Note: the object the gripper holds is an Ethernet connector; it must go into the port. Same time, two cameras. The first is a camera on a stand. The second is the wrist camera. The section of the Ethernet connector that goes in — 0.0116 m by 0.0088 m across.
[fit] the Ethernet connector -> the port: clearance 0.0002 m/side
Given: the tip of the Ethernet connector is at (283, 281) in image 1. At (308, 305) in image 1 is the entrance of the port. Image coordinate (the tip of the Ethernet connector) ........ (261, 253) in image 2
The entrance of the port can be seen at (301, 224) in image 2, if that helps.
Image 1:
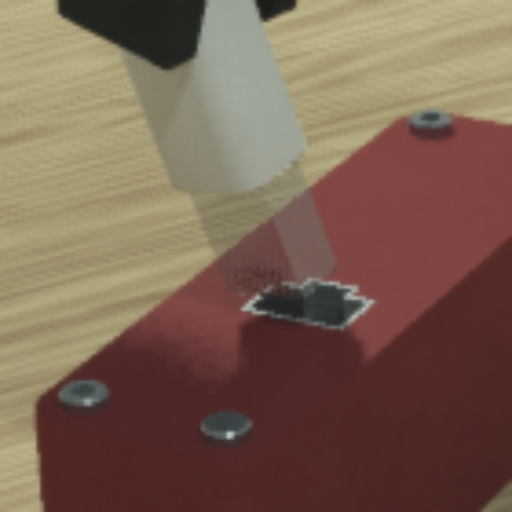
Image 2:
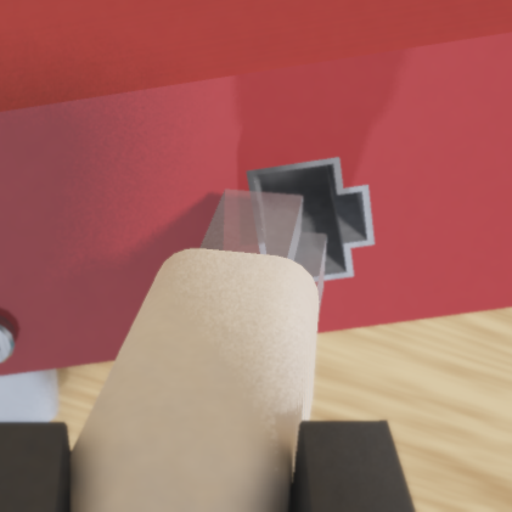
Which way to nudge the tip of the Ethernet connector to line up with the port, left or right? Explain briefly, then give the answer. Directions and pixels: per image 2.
Leading end at (261, 253), port at (301, 224)
Gap along the axis ≈ 4.6 mm
Pushed straight in, it lands at (258, 223)
Its miss has a component of 42.6 px left
Scale that way ≈ 11.17 px/mm
Offset = 42.6 / 11.17 = 3.8 mm
Answer: right
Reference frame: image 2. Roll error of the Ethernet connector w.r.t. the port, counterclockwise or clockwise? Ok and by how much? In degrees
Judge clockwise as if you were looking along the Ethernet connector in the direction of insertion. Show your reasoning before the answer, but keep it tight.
Across its leading end, its midline runs from (211, 248) to (312, 258)
Matched to the port, that would run from (211, 256) to (312, 250)
So it's rolled about 10° clockwise
Answer: 10 degrees clockwise
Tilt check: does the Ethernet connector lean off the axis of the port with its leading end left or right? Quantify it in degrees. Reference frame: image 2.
9 degrees right
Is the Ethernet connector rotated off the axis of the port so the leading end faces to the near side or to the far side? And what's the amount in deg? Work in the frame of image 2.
13 degrees to the far side
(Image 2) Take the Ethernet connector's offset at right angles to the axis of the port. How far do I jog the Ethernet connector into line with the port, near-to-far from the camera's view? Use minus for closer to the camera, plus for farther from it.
+0.8 mm
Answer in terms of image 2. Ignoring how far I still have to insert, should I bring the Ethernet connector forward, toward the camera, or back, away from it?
I should bring it back.
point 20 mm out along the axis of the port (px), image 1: (300, 145)
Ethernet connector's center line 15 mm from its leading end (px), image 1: (240, 168)
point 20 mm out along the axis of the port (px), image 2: (325, 379)
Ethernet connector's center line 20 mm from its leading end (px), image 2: (225, 372)
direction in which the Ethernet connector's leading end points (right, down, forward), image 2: [0.19, -0.34, 0.92]
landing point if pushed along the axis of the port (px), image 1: (285, 317)
